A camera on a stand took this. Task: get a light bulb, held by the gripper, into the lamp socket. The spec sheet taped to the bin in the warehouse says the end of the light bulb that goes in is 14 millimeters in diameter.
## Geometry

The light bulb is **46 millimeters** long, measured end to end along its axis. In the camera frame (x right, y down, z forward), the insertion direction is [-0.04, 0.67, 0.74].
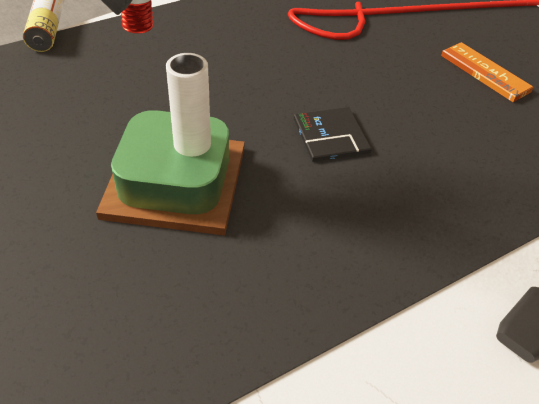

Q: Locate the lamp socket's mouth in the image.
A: [187, 64]
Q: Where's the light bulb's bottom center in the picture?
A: [137, 26]
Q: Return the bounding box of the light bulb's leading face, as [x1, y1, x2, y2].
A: [122, 19, 152, 33]
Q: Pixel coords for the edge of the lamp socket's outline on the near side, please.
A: [188, 74]
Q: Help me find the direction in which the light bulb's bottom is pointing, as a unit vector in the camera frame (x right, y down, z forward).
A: [-0.08, 0.73, 0.68]
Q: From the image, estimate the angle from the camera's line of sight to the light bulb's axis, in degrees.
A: 63 degrees
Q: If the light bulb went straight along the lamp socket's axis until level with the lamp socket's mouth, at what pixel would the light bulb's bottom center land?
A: [138, 33]
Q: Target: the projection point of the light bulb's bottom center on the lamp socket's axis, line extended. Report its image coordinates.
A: [186, 57]
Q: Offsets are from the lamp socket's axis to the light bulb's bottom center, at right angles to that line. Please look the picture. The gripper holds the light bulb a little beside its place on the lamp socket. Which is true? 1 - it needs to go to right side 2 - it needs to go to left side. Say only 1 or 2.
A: 1
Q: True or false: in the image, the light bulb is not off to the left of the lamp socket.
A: False
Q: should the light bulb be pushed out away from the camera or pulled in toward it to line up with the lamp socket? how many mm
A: pulled in toward the camera, 26.5 mm
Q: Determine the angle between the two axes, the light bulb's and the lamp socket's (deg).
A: 6 degrees
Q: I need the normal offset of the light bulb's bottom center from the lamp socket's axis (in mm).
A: 33.0 mm
